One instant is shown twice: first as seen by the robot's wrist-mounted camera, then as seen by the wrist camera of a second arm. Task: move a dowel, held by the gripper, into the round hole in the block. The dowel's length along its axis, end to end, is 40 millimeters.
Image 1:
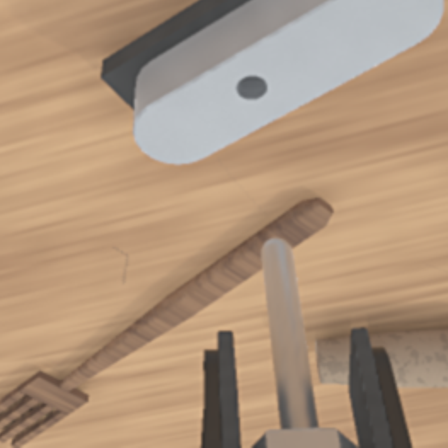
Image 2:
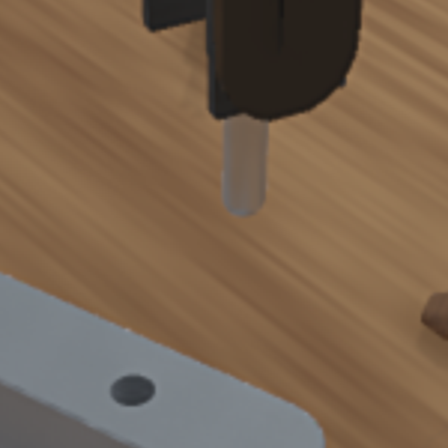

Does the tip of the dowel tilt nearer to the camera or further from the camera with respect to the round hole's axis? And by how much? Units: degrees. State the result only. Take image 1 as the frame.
nearer, 1 deg
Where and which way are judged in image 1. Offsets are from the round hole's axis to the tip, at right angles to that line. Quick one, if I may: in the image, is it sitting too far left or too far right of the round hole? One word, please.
right
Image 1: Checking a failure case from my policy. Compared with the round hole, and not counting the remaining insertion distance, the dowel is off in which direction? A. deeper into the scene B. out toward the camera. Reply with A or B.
A
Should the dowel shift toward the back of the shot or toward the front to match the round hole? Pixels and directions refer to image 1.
Toward the front
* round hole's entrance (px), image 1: (251, 87)
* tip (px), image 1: (275, 241)
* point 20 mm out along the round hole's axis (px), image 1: (261, 166)
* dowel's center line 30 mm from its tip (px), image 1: (298, 421)
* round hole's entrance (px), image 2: (132, 390)
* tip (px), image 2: (243, 212)
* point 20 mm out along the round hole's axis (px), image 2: (124, 267)
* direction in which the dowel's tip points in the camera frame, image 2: [0.02, 0.67, 0.74]
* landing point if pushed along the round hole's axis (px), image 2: (242, 347)
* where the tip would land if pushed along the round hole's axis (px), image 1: (263, 150)
